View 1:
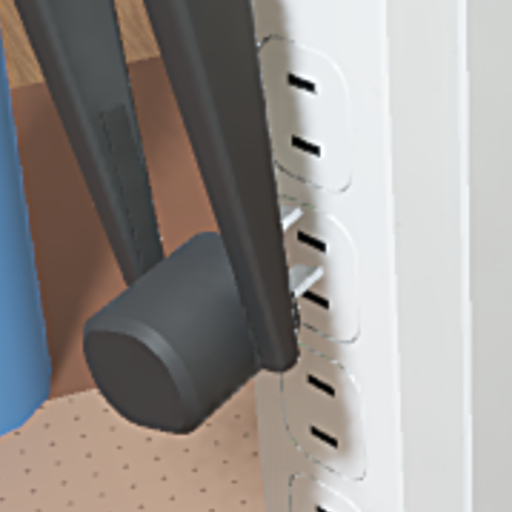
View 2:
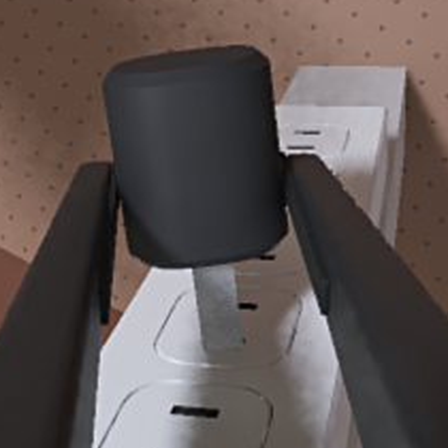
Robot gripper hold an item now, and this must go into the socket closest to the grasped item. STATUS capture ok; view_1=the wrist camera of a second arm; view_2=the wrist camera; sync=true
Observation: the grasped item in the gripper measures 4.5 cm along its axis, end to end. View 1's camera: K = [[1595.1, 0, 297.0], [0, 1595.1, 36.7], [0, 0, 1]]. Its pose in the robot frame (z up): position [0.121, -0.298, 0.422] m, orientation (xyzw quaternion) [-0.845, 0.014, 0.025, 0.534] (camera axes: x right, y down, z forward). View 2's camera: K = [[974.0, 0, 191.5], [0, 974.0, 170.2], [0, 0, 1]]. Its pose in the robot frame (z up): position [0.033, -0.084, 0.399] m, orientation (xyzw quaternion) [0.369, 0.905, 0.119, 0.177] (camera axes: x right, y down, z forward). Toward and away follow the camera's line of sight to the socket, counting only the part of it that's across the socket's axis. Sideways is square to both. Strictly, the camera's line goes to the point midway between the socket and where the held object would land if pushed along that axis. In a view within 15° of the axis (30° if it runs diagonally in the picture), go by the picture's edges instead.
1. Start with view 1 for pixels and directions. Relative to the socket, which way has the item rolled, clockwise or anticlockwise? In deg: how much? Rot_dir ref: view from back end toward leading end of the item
15 degrees anticlockwise
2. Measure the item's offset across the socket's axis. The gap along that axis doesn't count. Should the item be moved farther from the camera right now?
Yes
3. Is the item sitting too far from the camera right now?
No
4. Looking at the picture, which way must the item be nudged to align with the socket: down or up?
Down
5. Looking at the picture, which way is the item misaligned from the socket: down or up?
Up
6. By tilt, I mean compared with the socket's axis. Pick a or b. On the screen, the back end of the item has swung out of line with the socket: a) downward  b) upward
a
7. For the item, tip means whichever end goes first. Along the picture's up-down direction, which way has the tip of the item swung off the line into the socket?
Upward
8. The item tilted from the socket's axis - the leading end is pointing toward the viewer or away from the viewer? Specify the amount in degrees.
1 degree away
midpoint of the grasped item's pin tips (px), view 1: (300, 238)
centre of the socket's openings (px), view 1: (313, 270)
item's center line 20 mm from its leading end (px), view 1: (230, 297)
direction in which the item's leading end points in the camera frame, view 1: [0.61, -0.44, 0.66]
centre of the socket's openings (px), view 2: (230, 323)
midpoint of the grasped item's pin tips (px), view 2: (221, 333)
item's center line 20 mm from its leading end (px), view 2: (205, 217)
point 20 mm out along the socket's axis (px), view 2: (225, 216)
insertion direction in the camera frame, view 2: [0.05, 0.94, 0.34]
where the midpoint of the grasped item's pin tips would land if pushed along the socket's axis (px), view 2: (222, 347)
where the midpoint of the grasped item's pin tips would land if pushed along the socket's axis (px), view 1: (310, 232)
